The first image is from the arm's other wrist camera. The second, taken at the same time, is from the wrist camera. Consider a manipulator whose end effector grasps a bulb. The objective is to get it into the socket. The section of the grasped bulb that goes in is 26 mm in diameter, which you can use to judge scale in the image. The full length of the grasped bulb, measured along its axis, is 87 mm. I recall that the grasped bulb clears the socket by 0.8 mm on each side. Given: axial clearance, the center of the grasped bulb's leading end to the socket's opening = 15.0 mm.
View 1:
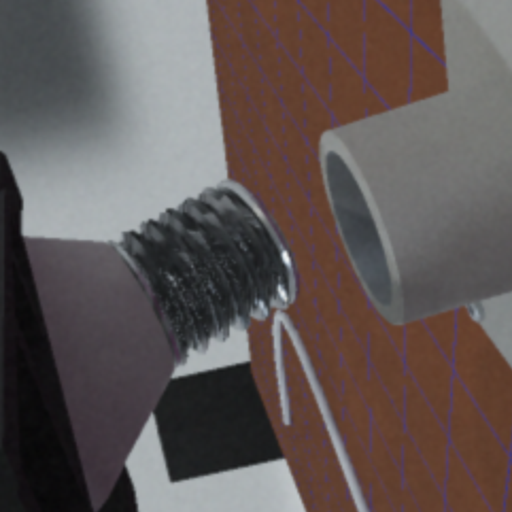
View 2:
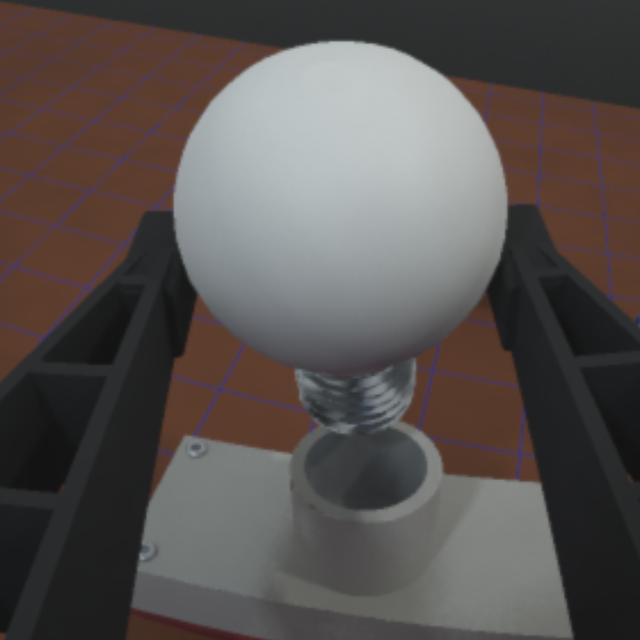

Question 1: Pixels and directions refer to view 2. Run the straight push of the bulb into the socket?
Not yet. Tilt the bulb's back end 2° right and 17° to the far side, pivoting on its leading end. Move the bulb 1.8 mm right and 9.5 mm to the near side. Then slide it straight in.
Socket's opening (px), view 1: (357, 227)
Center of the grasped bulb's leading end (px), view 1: (259, 239)
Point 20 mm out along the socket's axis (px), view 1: (242, 263)
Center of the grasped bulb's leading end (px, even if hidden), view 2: (357, 389)
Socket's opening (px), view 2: (365, 465)
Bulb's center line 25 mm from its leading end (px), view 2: (351, 324)
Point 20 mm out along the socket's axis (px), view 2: (365, 400)
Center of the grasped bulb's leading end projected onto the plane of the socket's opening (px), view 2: (357, 436)
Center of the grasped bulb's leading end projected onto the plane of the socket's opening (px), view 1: (340, 213)
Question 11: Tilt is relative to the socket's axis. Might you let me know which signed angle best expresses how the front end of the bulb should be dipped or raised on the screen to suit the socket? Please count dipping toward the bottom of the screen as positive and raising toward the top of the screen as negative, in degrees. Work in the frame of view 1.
+11°
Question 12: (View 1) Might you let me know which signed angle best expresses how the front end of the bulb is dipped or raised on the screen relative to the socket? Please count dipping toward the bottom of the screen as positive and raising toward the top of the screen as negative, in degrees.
-11°
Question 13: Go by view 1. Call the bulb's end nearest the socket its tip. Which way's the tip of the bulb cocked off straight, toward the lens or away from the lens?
Away
